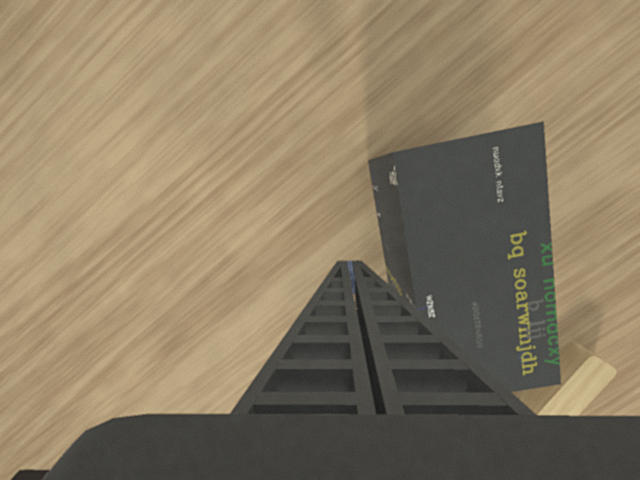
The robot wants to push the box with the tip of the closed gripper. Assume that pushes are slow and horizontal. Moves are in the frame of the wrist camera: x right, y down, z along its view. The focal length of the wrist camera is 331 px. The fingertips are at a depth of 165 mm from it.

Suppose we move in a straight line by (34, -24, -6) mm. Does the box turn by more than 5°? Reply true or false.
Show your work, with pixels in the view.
The push goes from (349, 266) to (420, 218).
In the view, it goes mostly right.
The center of mass is at (447, 252). Projected to the push's height, it's at (458, 259).
The push's line passes above the center of mass.
Pushing right, above the center of mass, turns it clockwise.
Answer: true

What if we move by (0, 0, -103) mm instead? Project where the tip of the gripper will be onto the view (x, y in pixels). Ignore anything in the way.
(397, 310)

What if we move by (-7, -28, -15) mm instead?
(337, 207)
